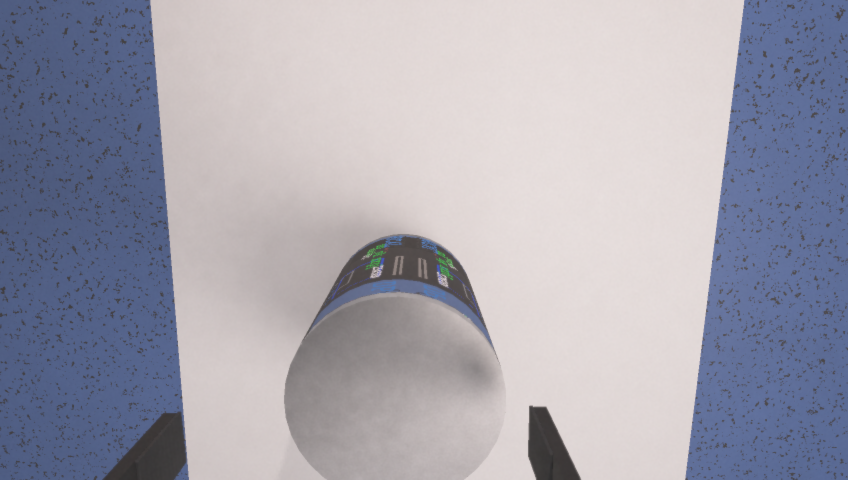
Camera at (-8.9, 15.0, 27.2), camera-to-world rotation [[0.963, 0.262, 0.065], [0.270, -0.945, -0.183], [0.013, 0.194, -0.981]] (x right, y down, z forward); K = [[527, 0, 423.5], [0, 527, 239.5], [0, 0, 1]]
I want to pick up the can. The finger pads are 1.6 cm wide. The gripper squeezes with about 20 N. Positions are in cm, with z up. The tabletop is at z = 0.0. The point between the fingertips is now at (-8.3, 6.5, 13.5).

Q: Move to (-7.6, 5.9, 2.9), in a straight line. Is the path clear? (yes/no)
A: no

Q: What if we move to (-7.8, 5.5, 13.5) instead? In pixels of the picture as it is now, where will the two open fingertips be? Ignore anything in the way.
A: (194, 470) and (533, 464)
